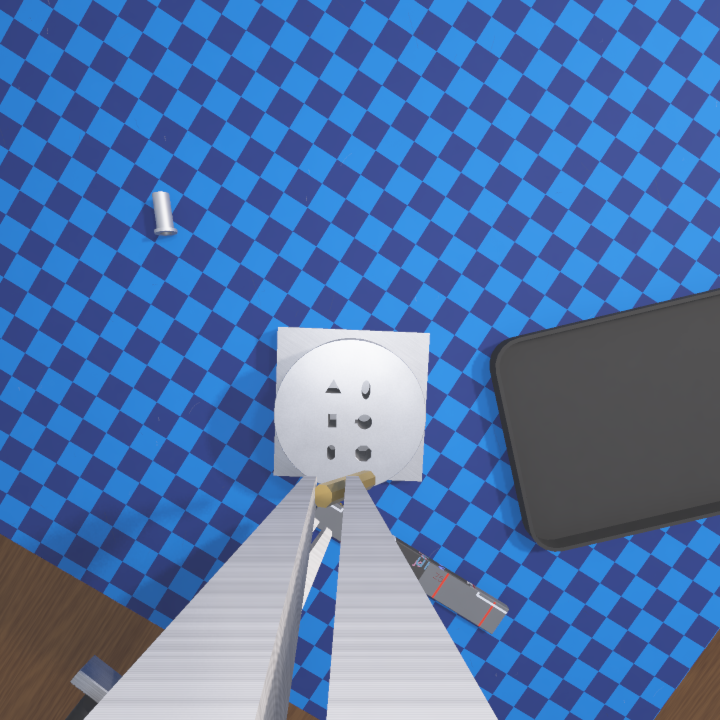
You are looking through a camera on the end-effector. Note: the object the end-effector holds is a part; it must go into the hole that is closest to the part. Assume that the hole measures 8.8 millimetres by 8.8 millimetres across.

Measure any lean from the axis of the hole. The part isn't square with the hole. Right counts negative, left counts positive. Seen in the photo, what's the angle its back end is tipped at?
23.5°
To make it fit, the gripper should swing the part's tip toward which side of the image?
Left
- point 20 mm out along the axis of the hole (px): [363, 464]
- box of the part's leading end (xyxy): [359, 470, 375, 488]
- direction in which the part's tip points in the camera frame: [0.40, 0.10, 0.91]
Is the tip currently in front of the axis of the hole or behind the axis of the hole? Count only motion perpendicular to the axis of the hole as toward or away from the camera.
in front
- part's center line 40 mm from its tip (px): [326, 494]
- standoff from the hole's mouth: 45.0 mm
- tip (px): [367, 479]
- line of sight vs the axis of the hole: 16.3 deg
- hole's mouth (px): [363, 453]
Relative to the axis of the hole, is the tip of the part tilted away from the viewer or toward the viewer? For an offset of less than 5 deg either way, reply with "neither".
away
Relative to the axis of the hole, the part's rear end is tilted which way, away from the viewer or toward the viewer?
toward
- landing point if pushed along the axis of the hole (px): [365, 451]
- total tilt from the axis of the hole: 26.4 deg
